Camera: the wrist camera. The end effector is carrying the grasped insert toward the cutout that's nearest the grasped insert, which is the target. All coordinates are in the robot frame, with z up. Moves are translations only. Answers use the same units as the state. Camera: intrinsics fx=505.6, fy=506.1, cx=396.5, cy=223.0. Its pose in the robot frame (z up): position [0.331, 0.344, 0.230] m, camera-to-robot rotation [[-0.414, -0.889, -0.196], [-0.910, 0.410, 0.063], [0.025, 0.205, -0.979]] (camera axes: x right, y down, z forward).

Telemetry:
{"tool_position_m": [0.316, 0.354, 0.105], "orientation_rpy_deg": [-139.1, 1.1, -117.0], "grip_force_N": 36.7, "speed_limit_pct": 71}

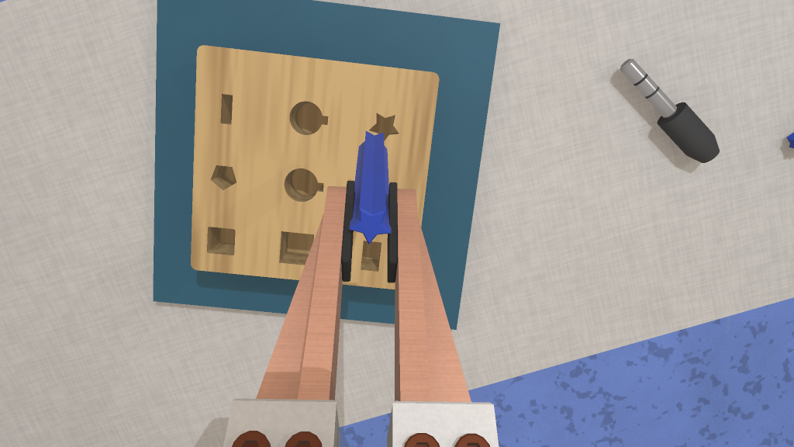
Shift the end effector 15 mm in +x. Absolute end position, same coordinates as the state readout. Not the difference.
[0.331, 0.354, 0.105]

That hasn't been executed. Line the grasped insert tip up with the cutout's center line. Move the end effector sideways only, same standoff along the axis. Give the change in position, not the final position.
[0.003, -0.005, 0.000]
